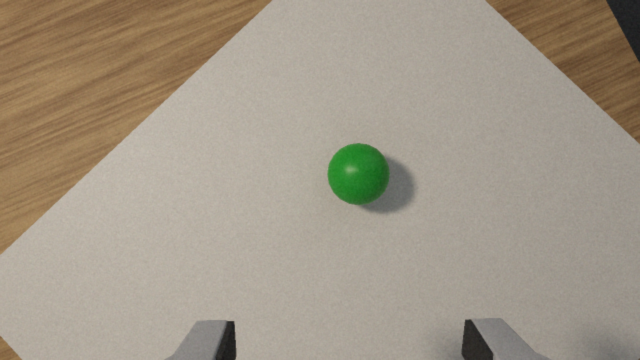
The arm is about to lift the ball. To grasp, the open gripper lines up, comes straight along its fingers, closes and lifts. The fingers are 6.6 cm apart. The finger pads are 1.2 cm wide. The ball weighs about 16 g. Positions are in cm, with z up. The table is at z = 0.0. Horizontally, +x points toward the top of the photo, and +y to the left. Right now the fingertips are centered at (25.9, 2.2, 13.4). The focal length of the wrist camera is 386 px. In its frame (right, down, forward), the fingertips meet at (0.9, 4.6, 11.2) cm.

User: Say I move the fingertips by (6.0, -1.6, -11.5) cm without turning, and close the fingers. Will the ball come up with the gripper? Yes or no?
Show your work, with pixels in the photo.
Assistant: Open fingertips: (303, 174) and (412, 173)
Their height above the table: 1.9 cm
Way in: clear.
The fingers overlap it by 1.9 cm from their tips.
Width at the pads: 3.7 cm
Once gripped, the pads press on it head-on.
Weight: about 16 g
Center of mass: (358, 174)
The pads can hold that.
Answer: Yes

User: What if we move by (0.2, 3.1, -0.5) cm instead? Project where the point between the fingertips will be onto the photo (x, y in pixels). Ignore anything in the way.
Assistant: (244, 326)

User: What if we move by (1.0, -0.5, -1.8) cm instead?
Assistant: (358, 289)

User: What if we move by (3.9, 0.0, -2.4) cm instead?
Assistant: (342, 203)

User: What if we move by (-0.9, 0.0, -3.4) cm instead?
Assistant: (341, 333)

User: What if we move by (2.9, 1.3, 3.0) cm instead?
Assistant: (300, 242)
